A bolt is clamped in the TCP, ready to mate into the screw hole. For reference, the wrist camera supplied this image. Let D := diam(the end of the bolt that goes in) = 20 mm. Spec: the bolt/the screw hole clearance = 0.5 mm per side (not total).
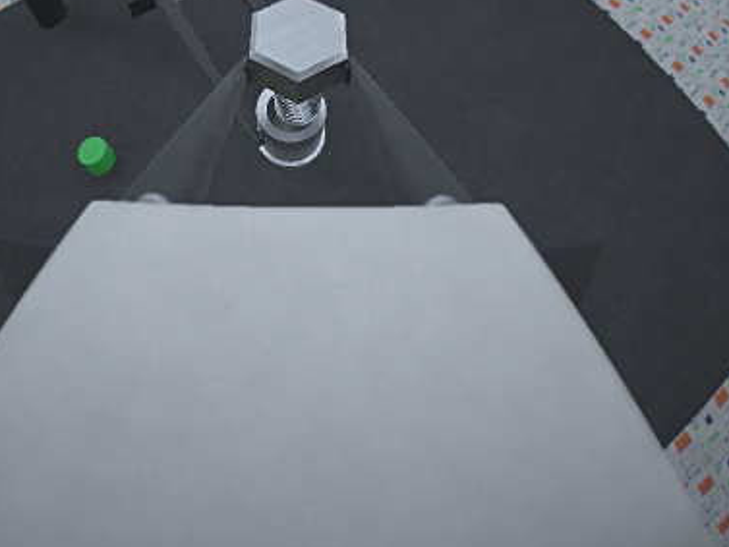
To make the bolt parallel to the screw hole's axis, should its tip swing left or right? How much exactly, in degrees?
left, 1°

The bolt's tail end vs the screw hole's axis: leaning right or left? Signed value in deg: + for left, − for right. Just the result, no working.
1

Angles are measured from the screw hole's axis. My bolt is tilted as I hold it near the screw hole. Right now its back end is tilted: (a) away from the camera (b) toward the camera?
a

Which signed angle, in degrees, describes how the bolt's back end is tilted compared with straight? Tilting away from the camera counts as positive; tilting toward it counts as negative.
+2°

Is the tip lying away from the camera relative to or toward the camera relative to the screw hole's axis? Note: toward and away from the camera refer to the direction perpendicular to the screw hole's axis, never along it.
away

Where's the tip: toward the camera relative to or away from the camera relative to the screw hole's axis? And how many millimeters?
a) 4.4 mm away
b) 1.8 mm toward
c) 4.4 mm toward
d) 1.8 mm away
d

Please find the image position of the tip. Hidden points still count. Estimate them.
(297, 105)

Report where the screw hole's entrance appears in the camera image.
(291, 109)

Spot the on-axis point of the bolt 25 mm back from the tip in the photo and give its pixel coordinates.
(298, 75)

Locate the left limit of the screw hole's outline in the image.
(266, 108)

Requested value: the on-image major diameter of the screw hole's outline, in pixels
50 px

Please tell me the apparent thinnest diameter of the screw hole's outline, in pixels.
45 px

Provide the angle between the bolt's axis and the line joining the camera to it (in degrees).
27°

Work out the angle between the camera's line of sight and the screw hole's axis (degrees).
25°

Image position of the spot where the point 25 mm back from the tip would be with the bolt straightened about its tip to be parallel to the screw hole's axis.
(299, 77)

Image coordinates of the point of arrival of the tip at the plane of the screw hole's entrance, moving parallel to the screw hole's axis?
(297, 105)
